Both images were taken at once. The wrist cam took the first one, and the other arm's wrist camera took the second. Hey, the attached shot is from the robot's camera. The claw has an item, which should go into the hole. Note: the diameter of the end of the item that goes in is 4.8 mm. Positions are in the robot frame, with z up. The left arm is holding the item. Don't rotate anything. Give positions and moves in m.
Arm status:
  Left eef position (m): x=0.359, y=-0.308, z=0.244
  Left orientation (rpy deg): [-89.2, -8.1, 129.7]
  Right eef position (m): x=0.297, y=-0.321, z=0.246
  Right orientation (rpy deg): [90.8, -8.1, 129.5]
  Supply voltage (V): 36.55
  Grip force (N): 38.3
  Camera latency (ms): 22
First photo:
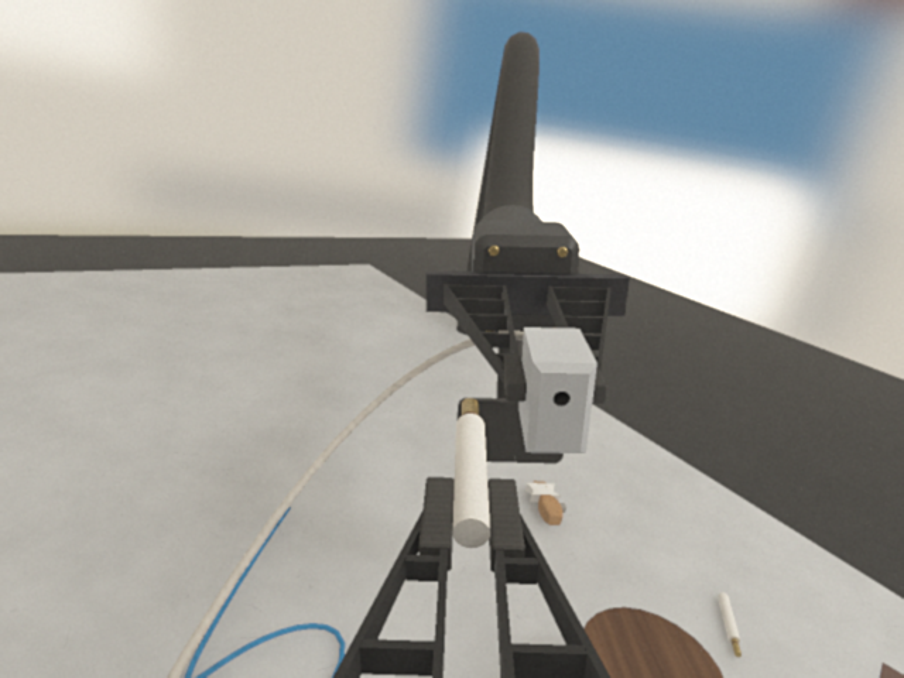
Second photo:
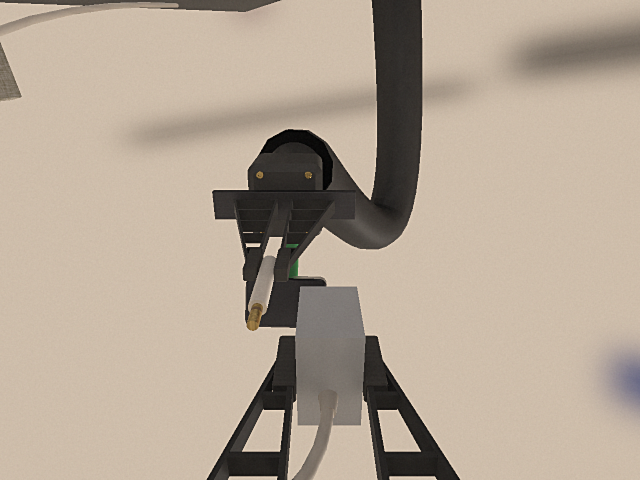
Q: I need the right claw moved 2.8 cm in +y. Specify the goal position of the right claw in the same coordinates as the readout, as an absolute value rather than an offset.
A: x=0.297, y=-0.293, z=0.246
